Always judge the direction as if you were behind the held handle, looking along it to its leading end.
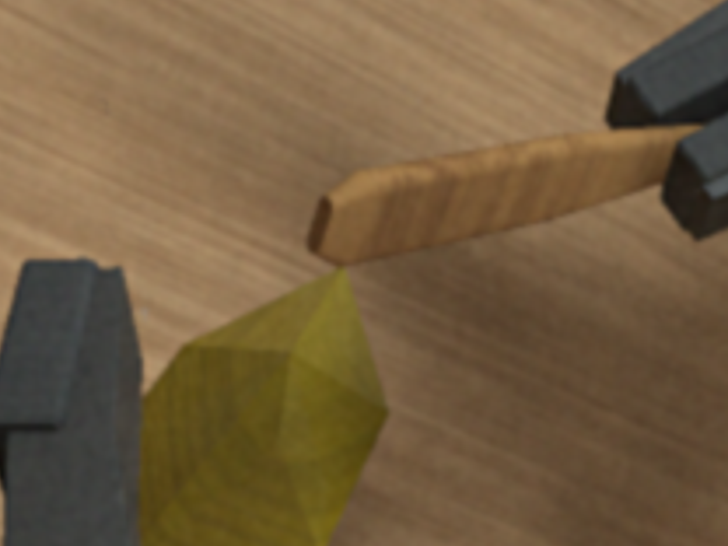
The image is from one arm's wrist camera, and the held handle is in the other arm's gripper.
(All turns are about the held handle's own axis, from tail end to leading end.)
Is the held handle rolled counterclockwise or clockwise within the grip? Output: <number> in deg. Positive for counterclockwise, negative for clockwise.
-15.5
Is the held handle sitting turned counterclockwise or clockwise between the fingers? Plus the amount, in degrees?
clockwise, 15.5°
